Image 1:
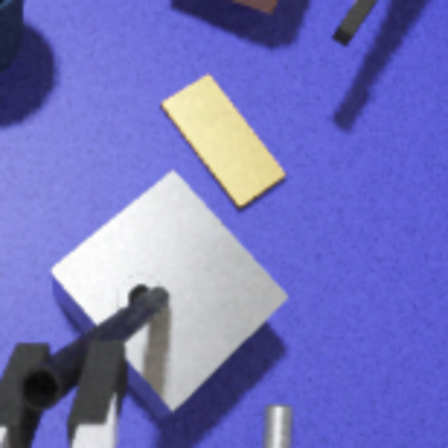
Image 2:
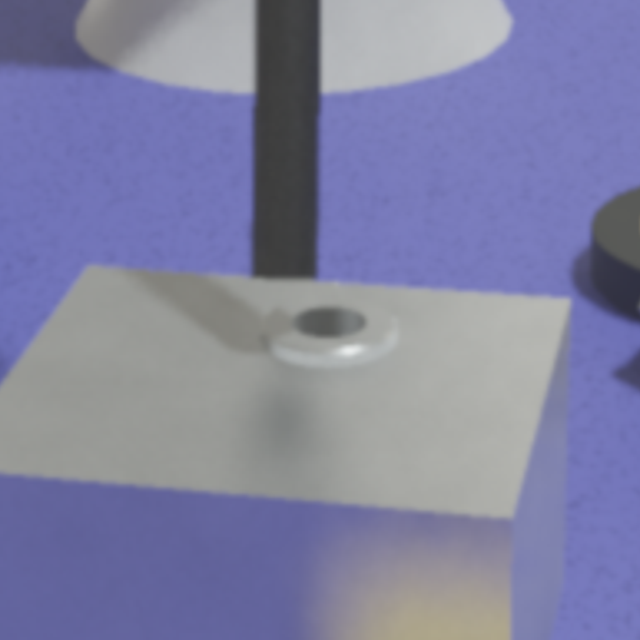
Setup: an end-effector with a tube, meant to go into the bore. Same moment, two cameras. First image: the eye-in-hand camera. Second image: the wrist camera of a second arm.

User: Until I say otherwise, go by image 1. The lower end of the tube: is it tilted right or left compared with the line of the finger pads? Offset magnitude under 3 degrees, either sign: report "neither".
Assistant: neither
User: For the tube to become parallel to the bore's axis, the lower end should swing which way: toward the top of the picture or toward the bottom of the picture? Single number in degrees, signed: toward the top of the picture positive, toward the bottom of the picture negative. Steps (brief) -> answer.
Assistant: Lower end at (158, 298)
50 mm back along its center line: (128, 321)
If it were straight, that would be at (176, 263)
The difference has a component of 57.0 px toward the bottom of the picture
At about 3.63 px/mm, that's 57.0 / 3.63 = 15.7 mm
Its tail end leans asin(15.7 / 50) = 18° that way, so its lower end points toward the top of the picture
Answer: -18
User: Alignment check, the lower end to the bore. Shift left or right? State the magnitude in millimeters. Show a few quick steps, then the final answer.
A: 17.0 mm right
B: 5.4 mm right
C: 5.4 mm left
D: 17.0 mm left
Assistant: Lower end at (158, 298), bore at (140, 297)
Gap along the axis ≈ 6.5 mm
Pushed straight in, it lands at (156, 301)
Its miss has a component of 15.9 px right
Scale that way ≈ 2.95 px/mm
Offset = 15.9 / 2.95 = 5.4 mm
Answer: C
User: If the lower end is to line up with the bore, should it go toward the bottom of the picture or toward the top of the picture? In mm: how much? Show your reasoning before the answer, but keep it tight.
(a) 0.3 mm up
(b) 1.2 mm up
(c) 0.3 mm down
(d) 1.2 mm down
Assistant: Lower end at (158, 298), bore at (140, 297)
Gap along the axis ≈ 6.5 mm
Pushed straight in, it lands at (156, 301)
Its miss has a component of 3.7 px toward the bottom of the picture
Scale that way ≈ 2.97 px/mm
Offset = 3.7 / 2.97 = 1.2 mm
Answer: b
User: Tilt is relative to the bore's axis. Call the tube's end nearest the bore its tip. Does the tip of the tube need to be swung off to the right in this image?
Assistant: No.
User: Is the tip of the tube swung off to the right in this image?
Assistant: Yes.
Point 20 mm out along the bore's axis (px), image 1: (146, 285)
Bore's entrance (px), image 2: (329, 322)
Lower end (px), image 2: (284, 279)
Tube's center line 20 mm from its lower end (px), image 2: (286, 109)
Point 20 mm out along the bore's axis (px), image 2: (326, 165)
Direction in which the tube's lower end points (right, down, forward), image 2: [-0.01, 1.00, -0.03]
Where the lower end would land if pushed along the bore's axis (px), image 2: (285, 329)
